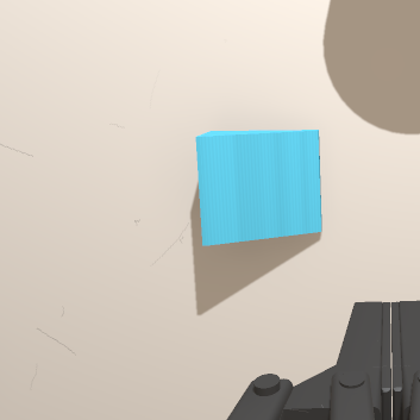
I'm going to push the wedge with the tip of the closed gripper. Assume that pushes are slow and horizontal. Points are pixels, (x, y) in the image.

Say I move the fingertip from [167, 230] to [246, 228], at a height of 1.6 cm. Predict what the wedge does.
It slides, and turns counterclockwise by about 40° (seen from above).
